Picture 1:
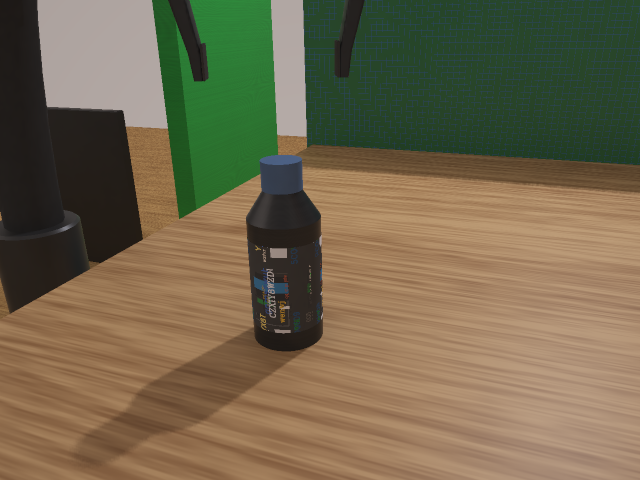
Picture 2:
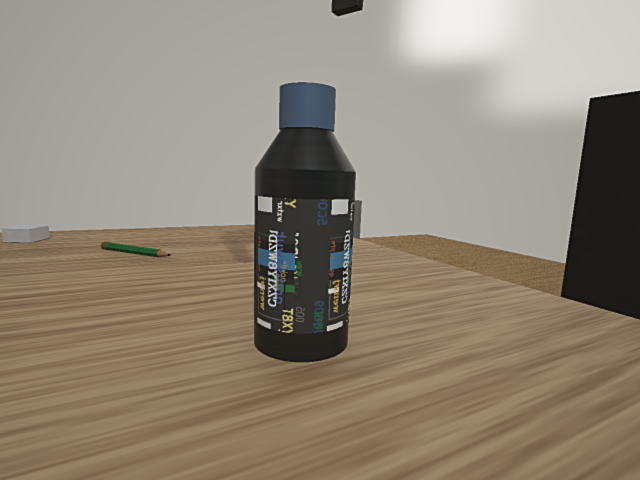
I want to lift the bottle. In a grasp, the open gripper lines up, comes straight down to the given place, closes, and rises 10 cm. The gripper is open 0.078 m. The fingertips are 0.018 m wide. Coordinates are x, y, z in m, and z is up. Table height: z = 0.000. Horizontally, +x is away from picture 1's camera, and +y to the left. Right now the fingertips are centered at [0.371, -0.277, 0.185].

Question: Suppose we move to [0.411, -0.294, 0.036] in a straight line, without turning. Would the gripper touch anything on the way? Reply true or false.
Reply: true
